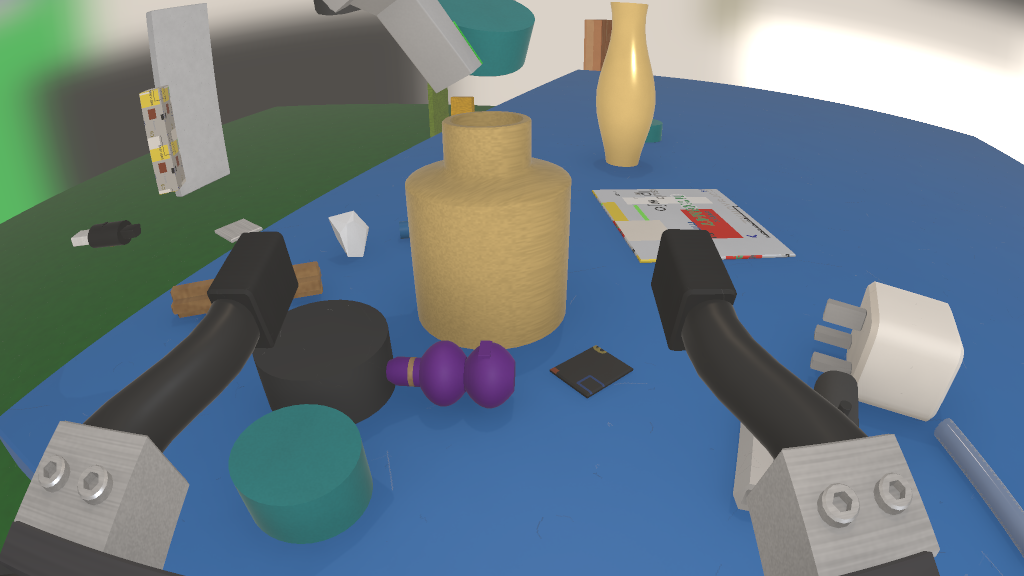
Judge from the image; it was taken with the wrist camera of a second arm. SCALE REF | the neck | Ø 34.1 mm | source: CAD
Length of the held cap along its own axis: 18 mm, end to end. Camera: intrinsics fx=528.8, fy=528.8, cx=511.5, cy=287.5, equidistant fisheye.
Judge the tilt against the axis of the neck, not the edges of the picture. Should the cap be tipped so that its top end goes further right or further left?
left
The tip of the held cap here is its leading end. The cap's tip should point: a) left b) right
b
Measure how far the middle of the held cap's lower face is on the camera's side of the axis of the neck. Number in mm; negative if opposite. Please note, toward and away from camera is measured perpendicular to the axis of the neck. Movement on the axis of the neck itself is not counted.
-5
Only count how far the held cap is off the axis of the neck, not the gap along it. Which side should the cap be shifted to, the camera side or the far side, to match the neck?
The camera side, 5 mm.
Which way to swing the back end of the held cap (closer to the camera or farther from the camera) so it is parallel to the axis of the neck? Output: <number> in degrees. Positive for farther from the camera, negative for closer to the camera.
22
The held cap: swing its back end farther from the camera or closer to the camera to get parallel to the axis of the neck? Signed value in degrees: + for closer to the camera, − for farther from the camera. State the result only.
-22
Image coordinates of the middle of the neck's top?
[486, 118]
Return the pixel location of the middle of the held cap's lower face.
[473, 51]
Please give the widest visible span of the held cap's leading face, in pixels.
105 px
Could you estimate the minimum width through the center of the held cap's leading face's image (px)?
45 px
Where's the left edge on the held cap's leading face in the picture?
[420, 45]
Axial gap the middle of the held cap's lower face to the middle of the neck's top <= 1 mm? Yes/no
no
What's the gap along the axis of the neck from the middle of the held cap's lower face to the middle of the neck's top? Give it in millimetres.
26 mm
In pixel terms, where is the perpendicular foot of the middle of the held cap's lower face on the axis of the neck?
[485, 52]
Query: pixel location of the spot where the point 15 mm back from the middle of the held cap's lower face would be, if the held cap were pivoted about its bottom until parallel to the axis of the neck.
[472, 12]
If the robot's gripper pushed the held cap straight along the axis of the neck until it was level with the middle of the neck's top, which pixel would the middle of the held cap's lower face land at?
[474, 116]
